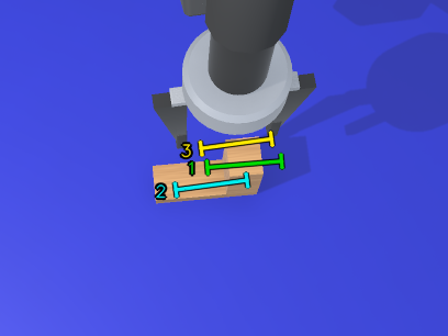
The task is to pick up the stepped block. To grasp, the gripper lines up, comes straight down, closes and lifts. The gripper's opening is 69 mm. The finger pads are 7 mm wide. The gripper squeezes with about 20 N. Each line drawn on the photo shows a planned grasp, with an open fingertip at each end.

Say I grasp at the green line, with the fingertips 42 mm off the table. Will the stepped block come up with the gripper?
Yes.
